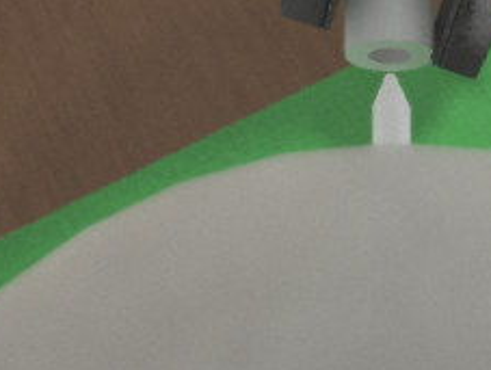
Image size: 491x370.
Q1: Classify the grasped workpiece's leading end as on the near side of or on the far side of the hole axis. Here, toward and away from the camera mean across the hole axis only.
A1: Near side

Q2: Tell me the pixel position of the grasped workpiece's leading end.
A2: (390, 75)

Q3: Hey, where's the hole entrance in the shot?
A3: (390, 56)

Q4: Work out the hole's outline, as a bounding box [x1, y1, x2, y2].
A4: [367, 48, 412, 63]

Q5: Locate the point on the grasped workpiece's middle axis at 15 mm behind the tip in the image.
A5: (391, 139)

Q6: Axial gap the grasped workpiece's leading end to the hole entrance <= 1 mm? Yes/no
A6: No

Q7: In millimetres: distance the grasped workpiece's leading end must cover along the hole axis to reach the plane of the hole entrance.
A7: 6 mm

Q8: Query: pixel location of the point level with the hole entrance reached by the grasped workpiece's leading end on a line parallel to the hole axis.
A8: (390, 50)

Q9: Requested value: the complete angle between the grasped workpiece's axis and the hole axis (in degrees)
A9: 1°

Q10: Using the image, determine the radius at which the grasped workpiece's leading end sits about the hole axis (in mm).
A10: 4 mm
